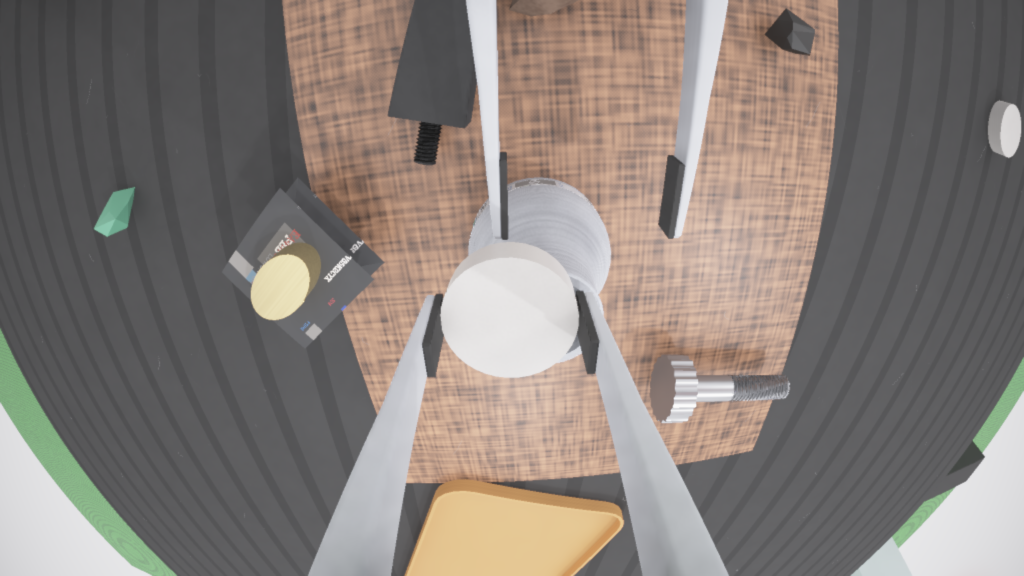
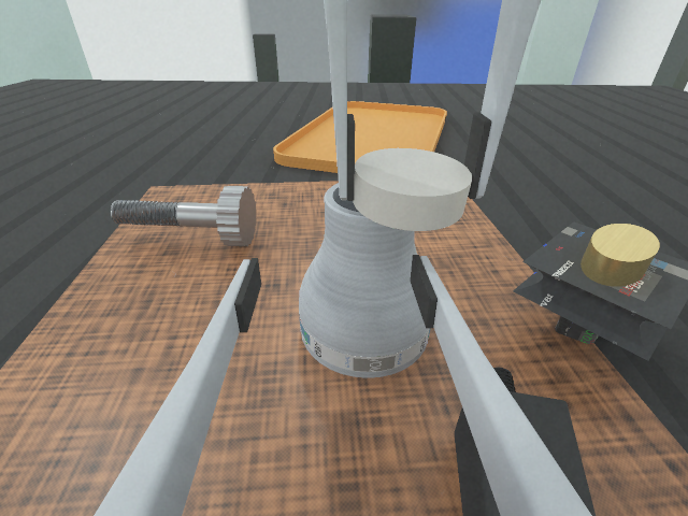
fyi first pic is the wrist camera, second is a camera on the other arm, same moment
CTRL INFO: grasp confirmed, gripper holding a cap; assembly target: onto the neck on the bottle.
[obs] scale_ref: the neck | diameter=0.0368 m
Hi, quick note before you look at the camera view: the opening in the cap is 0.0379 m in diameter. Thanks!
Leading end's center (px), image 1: (510, 301)
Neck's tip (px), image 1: (549, 321)
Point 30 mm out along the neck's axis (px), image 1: (557, 379)
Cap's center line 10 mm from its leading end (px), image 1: (509, 317)
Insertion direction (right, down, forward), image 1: [-0.01, -0.48, 0.88]
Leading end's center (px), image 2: (407, 202)
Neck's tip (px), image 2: (371, 195)
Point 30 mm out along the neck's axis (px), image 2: (375, 115)
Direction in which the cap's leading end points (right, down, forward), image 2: [-0.04, 0.80, 0.60]
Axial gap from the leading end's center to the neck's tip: 1 mm
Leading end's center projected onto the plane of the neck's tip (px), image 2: (407, 204)
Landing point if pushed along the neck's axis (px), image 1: (510, 300)
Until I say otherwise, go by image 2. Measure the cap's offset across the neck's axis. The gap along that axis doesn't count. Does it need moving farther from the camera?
Yes.
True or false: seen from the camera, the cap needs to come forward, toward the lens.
False
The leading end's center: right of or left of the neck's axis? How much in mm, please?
Right, 14 mm
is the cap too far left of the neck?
no
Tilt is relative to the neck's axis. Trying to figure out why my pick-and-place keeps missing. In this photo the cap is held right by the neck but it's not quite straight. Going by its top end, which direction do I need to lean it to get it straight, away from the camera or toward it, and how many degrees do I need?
Away from the camera, 2°
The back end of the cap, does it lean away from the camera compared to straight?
No
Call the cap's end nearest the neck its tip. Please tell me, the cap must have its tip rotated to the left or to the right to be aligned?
To the right.
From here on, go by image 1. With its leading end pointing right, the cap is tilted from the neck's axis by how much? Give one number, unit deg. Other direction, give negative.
2
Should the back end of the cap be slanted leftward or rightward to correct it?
It should be slanted rightward.
